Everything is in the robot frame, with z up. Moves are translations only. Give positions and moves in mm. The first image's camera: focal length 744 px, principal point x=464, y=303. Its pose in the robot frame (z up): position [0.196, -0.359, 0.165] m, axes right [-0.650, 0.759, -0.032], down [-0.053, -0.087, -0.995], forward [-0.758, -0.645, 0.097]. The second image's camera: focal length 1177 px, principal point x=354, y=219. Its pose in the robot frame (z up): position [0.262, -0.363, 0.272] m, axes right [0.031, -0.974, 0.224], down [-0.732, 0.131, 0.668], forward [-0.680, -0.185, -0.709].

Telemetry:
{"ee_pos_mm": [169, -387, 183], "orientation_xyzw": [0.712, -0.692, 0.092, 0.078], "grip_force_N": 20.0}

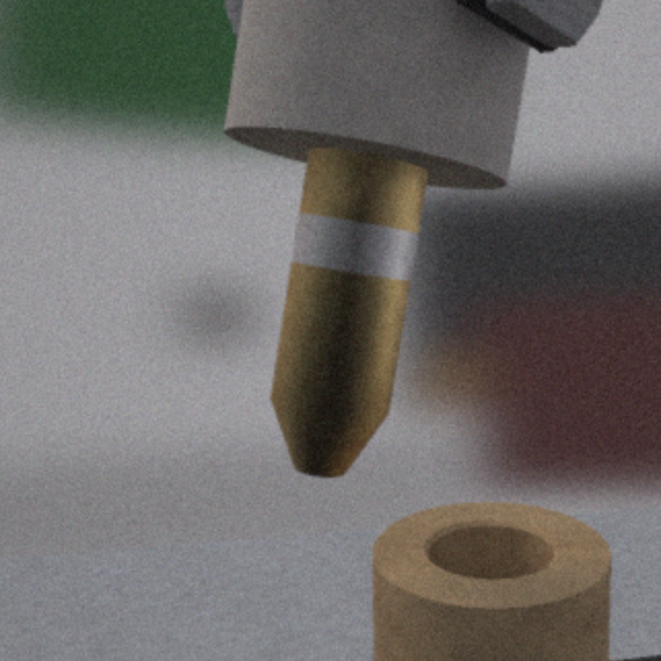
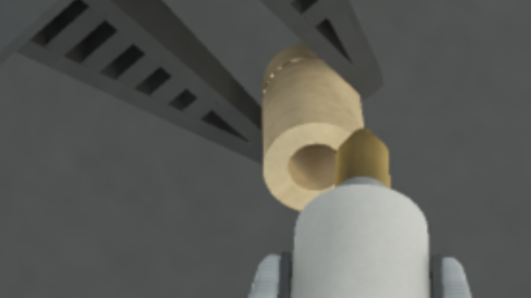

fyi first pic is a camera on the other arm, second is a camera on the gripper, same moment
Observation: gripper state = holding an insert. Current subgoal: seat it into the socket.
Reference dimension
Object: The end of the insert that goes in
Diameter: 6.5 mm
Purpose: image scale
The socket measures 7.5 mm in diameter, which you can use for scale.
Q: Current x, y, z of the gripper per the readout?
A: [169, -387, 183]
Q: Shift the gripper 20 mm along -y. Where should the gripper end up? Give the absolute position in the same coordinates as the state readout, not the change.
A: [169, -407, 183]
